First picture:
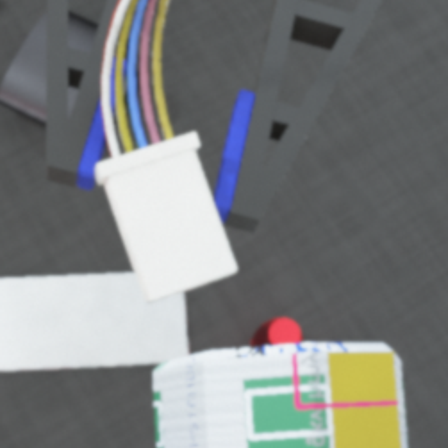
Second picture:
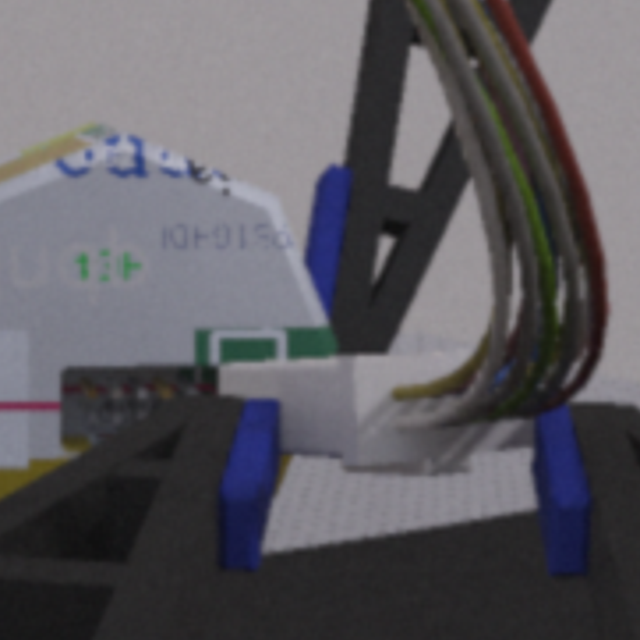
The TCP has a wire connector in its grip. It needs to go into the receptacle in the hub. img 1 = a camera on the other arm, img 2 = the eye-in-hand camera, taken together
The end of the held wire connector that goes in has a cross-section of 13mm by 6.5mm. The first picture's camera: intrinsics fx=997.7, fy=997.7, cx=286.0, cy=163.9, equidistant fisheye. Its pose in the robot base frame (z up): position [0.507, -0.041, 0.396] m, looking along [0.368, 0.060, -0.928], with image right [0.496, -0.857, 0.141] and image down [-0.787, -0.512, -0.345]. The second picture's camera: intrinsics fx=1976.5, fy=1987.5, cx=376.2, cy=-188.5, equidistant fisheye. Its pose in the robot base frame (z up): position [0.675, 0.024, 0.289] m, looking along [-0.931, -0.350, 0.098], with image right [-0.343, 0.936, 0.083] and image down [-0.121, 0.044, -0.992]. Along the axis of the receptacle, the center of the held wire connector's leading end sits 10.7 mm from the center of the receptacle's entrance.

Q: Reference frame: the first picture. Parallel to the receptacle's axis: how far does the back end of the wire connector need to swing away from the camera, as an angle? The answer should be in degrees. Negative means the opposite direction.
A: 11.5
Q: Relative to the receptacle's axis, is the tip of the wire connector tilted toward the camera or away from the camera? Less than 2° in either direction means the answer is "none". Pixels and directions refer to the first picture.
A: Away
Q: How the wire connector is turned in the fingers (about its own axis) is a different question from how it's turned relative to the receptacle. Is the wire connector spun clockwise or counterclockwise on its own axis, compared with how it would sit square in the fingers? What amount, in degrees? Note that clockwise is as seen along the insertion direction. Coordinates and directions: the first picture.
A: 5.2° counterclockwise
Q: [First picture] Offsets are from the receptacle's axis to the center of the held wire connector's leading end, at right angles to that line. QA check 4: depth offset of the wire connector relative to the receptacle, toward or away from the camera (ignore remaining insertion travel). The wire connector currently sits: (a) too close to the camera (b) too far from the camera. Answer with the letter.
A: a
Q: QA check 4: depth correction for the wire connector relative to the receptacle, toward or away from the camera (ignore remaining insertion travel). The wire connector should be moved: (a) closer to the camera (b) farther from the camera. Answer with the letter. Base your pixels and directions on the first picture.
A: b
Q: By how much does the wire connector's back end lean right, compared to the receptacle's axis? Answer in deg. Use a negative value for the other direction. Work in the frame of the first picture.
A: -16.7
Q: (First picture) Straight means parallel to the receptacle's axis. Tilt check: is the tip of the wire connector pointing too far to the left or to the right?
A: right
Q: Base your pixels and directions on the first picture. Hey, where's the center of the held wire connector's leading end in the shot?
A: (191, 288)
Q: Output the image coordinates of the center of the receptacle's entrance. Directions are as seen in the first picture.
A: (262, 362)
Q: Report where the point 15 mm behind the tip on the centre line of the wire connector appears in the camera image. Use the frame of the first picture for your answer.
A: (156, 187)
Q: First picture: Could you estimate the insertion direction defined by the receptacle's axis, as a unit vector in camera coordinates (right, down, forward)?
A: [0.07, 0.95, -0.29]
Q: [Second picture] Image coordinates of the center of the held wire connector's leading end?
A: (294, 403)
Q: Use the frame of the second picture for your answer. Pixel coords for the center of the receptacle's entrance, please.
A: (145, 409)
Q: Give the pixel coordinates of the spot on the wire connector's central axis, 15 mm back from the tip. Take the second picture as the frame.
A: (404, 404)
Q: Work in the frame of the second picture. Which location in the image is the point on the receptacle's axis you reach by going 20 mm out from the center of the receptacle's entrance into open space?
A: (183, 458)
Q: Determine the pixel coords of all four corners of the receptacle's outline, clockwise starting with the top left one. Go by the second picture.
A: (59, 366), (229, 363), (229, 450), (60, 454)
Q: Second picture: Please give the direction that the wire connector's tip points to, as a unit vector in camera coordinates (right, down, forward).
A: [-0.54, 0.24, 0.81]
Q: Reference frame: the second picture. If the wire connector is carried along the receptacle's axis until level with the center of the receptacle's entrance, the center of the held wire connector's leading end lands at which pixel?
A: (266, 380)
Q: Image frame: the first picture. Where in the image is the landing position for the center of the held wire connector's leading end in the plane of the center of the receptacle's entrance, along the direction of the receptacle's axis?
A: (195, 363)
